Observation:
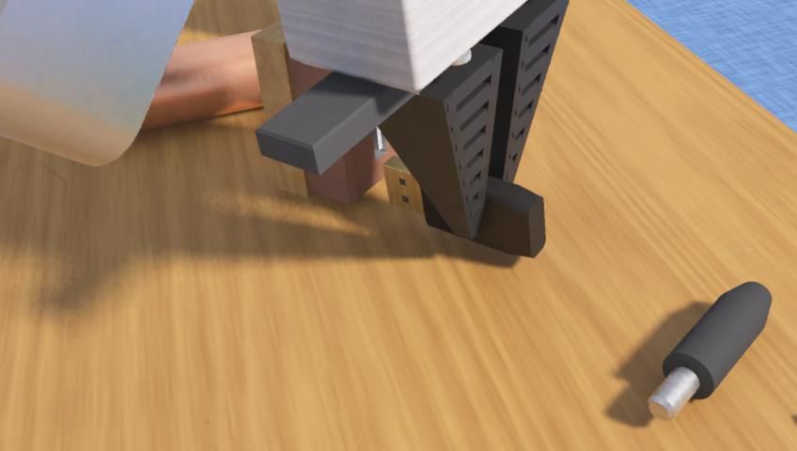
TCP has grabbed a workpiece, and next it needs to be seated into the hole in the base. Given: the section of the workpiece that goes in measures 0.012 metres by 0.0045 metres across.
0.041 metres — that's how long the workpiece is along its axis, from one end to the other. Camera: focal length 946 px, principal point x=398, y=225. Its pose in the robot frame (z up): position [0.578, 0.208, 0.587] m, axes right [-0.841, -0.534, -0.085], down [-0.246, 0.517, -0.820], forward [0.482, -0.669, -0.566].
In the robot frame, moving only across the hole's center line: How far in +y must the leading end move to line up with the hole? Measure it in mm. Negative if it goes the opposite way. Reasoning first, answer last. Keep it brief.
Move down in the image ≈ -9.8 mm, along [0.03, 0.60, -0.80]
Move away from the camera ≈ 6.0 mm, along [-0.04, -0.80, -0.60]
y: -9.8 × 0.6 + 6.0 × -0.8 = -10.7 mm
So: -10.7

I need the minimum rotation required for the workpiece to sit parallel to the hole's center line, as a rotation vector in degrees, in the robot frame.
[0, 0, 1]

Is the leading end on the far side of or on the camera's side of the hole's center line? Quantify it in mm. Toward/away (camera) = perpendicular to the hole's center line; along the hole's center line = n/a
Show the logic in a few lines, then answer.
Leading end at x=390, y=179, hole at x=379, y=135
Gap along the axis ≈ 10.9 mm
Pushed straight in, it lands at x=355, y=168
Its miss has a component of 13.3 px towards the camera
Scale that way ≈ 2.23 px/mm
Offset = 13.3 / 2.23 = 6.0 mm
So: camera's side, 6.0 mm

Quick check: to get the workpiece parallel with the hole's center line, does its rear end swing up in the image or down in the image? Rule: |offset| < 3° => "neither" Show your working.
Leading end at x=390, y=179
30 mm back along its center line: x=494, y=213
If it were straight, that would be at x=496, y=212
The difference has a component of 2.1 px down in the image
At about 4.38 px/mm, that's 2.1 / 4.38 = 0.5 mm
Its rear end leans asin(0.5 / 30) = 1° that way, so its leading end points up in the image
So: neither

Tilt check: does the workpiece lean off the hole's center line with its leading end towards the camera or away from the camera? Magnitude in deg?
away, 1°

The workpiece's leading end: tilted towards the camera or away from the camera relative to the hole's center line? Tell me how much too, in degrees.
away, 1°

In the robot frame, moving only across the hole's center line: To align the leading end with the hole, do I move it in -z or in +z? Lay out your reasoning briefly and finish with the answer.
Move down in the image ≈ -9.8 mm, along [0.03, 0.60, -0.80]
Move away from the camera ≈ 6.0 mm, along [-0.04, -0.80, -0.60]
z: -9.8 × -0.8 + 6.0 × -0.6 = 4.2 mm
So: +z

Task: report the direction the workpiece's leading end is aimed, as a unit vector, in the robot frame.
[1.00, -0.08, 0.00]

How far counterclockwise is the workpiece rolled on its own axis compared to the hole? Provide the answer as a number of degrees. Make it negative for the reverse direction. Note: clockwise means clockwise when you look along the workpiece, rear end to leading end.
5
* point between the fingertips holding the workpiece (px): x=481, y=217
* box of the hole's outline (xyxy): [370, 108, 387, 161]
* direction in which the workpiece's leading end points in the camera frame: [-0.79, -0.29, 0.53]
